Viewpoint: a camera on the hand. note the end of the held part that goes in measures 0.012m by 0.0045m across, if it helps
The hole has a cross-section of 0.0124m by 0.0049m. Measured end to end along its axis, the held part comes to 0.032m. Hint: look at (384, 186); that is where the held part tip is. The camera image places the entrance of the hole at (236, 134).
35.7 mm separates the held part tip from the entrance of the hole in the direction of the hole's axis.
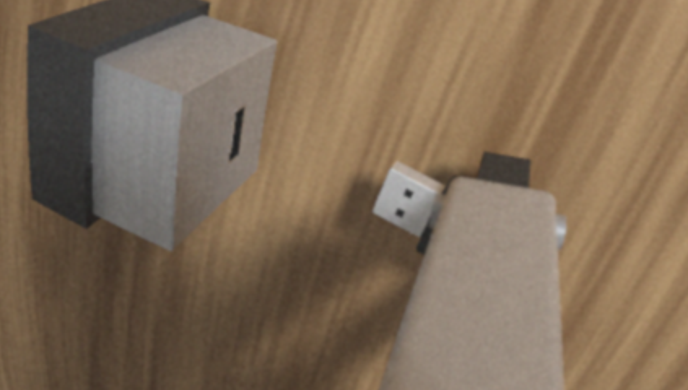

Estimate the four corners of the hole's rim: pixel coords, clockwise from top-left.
(234, 113), (244, 105), (238, 154), (228, 162)

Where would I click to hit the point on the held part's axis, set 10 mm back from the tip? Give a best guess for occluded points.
(425, 208)

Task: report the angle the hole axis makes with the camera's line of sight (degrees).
67

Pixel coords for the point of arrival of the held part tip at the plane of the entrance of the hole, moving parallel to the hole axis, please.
(238, 133)

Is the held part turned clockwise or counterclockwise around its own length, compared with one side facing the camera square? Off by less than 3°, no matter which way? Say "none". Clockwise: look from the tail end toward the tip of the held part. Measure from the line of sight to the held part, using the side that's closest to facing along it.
Counterclockwise

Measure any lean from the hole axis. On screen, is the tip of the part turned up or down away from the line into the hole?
up

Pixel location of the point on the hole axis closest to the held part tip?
(382, 187)

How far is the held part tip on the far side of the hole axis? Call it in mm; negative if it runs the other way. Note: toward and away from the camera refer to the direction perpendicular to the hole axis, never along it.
1
